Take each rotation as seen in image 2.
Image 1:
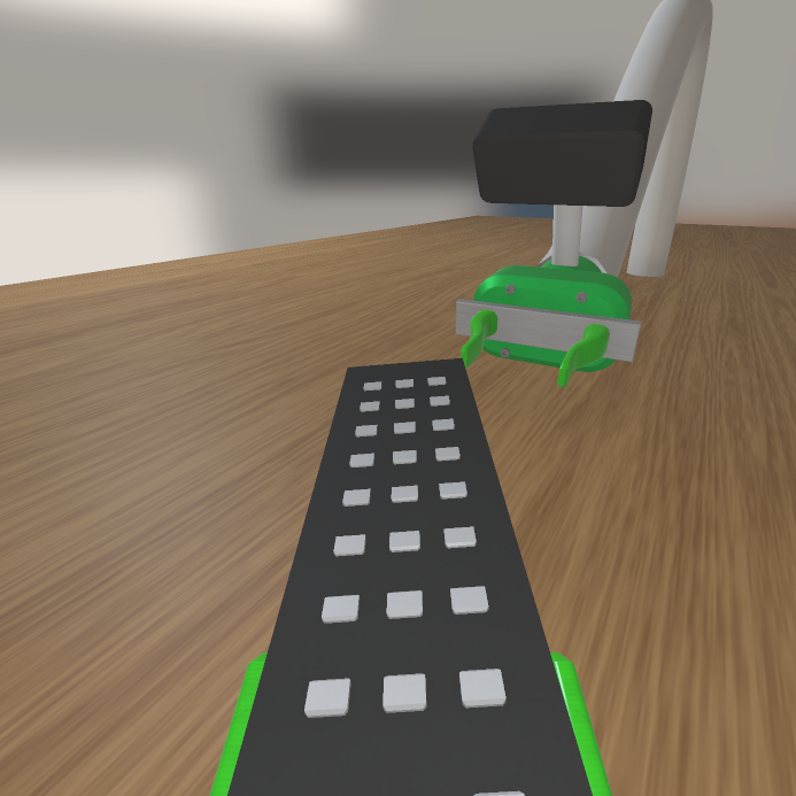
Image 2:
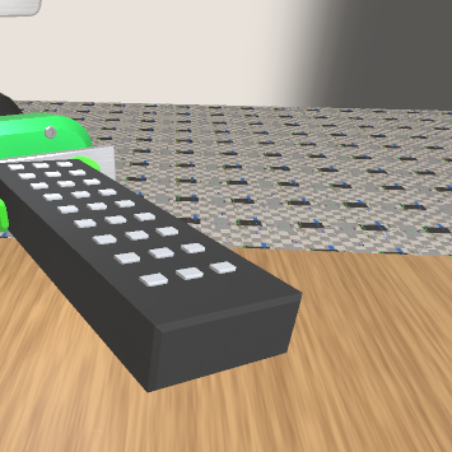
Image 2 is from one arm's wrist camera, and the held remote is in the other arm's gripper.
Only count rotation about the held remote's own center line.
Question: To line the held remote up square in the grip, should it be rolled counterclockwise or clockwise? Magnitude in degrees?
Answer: counterclockwise, 5°
